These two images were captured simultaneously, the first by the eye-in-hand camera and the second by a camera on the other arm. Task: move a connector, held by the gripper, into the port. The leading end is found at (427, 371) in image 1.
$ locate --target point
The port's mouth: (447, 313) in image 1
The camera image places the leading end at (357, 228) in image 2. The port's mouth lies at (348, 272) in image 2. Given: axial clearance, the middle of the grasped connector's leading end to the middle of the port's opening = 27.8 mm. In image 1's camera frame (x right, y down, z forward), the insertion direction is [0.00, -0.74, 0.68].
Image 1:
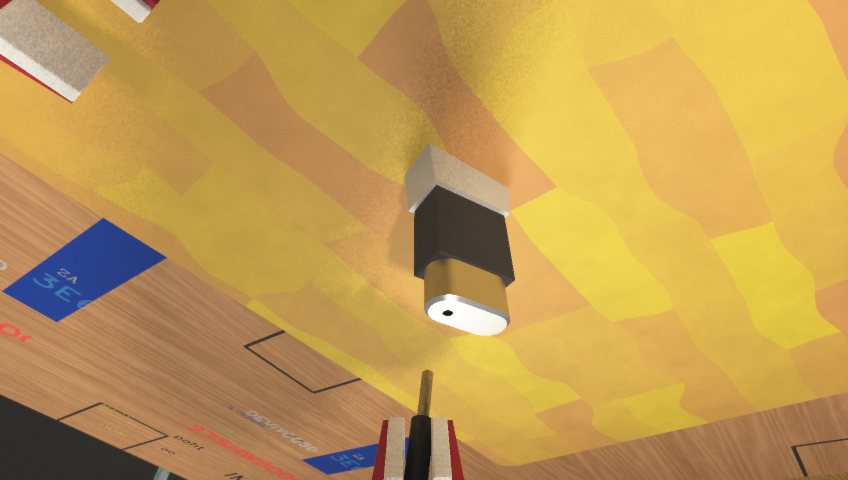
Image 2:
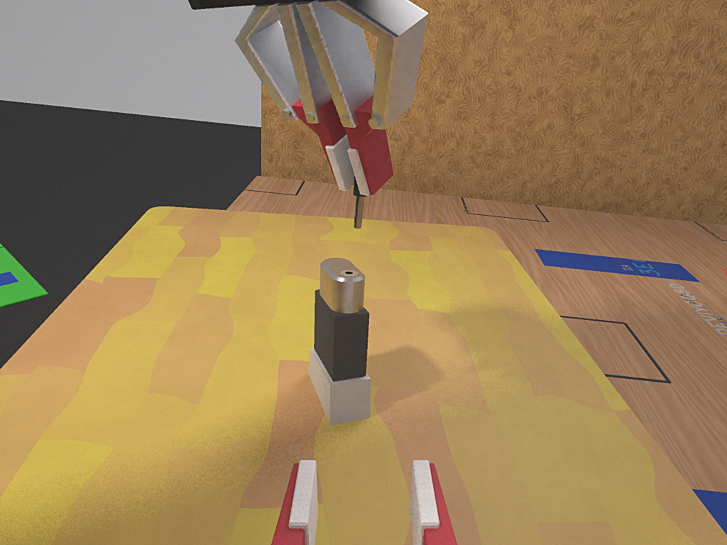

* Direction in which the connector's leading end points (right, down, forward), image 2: [-0.09, 0.89, 0.46]
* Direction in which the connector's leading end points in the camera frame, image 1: [0.11, -0.68, 0.72]
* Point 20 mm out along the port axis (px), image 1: (450, 358)
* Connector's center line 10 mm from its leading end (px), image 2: (359, 209)

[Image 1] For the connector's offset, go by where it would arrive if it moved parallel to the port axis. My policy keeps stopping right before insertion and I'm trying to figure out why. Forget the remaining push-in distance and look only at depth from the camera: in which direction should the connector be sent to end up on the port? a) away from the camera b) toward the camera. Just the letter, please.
a

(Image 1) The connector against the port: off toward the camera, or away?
toward the camera
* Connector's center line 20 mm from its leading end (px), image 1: (421, 426)

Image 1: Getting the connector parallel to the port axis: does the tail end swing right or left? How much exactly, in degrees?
Right, 6 deg
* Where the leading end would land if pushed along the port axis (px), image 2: (355, 279)
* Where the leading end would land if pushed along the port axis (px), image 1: (426, 306)

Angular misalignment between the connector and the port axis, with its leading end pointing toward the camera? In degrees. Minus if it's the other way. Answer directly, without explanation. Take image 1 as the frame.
-5

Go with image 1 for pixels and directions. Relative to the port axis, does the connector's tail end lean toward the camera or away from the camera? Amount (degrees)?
Toward, 5 deg

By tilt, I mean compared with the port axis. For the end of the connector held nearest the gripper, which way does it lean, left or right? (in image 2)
right

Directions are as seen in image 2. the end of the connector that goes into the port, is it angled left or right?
left
